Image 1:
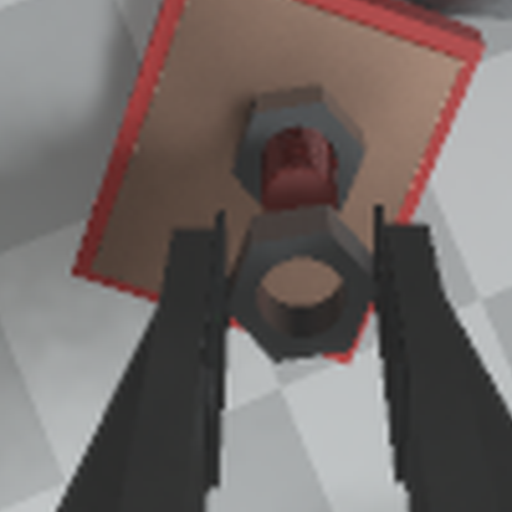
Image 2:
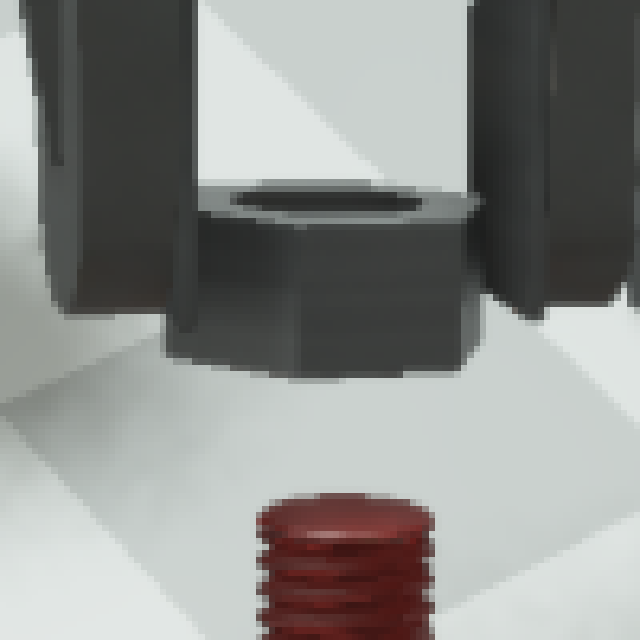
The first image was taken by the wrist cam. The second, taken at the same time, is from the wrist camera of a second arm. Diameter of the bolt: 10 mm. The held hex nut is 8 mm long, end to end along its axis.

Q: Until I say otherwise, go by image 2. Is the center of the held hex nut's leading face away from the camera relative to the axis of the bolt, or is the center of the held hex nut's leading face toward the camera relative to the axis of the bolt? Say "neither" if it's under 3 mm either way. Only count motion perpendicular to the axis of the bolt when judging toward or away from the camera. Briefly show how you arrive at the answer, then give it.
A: Image 2: leading end at [327, 352], bolt at [346, 512]
Image 1: leading end at [301, 267], bolt at [299, 203]
Let g be the gap along the axis, d the offset away from image 2's camera, and s the offset to the right in image 2
s ≈ -1.1 mm
In image 2 it looks 8.9 mm out along the axis: 0.97 g + 0.24 d = 8.9
In image 1 it looks 7.9 mm out along the axis: 0.37 g + 0.91 d - 0.21 s = 7.9
Solving: g = 7.9 mm, d = 5.2 mm
Answer: Away
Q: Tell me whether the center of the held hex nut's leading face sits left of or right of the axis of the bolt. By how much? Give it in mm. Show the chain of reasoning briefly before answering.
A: Leading end at [327, 352], bolt at [346, 512]
Gap along the axis ≈ 7.9 mm
Pushed straight on, it lands at [326, 490]
Its miss has a component of 20.5 px left
Scale that way ≈ 18.44 px/mm
Offset = 20.5 / 18.44 = 1.1 mm
Answer: 1.1 mm left
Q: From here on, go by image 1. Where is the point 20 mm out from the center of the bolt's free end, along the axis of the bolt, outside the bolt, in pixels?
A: [301, 267]
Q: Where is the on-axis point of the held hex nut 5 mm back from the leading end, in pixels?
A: [301, 285]
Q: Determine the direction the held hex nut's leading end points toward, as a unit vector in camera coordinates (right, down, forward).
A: [-0.01, -0.39, 0.92]
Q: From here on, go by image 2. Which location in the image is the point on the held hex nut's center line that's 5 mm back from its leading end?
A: [328, 263]
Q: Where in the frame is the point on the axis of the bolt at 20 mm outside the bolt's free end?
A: [350, 153]
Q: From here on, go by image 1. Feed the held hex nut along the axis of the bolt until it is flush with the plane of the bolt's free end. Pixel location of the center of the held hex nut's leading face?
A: [300, 242]
